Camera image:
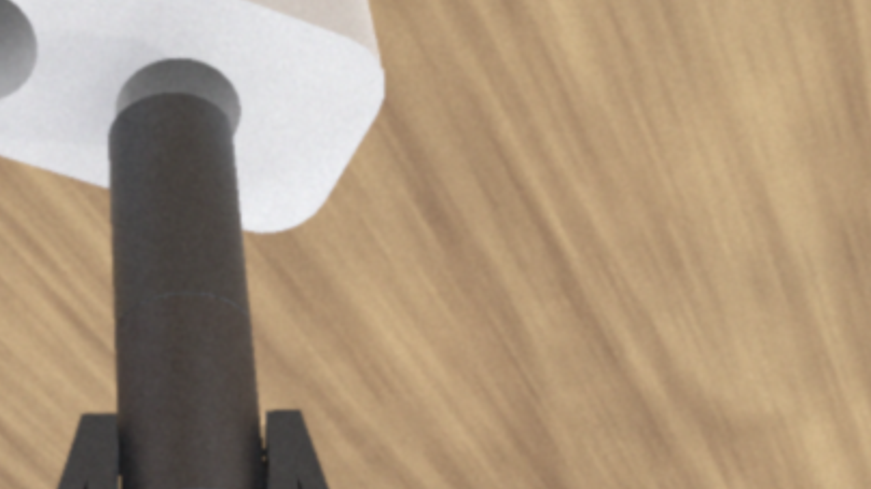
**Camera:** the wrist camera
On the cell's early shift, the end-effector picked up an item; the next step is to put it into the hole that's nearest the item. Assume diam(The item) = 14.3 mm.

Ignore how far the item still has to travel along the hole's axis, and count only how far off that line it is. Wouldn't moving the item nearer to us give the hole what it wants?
No
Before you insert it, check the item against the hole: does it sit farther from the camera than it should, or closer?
Closer
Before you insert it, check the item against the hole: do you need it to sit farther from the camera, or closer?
Farther
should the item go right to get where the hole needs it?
yes
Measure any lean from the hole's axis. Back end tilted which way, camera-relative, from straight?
Away from the camera.
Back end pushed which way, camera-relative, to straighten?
Toward the camera.
